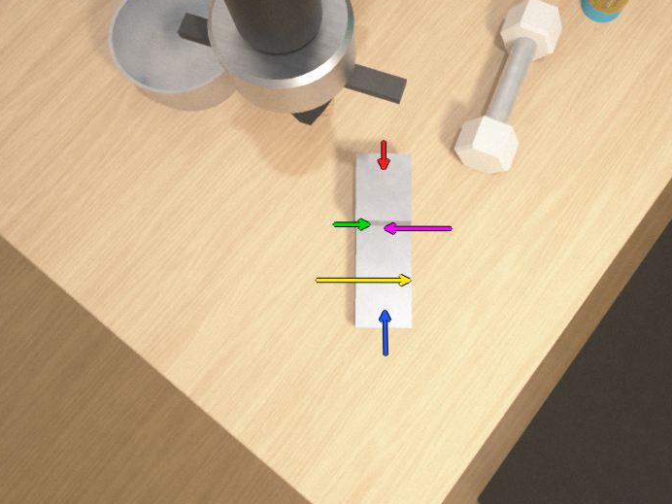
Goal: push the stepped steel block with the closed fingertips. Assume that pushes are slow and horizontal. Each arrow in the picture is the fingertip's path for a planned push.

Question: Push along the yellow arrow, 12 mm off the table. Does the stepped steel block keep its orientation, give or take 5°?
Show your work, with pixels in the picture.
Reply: The push goes from (317, 280) to (408, 280).
In the picture, it goes mostly right.
The center of mass is at (383, 226).
The push's line passes below the center of mass.
Pushing right, below the center of mass, turns it counterclockwise.
Answer: No.
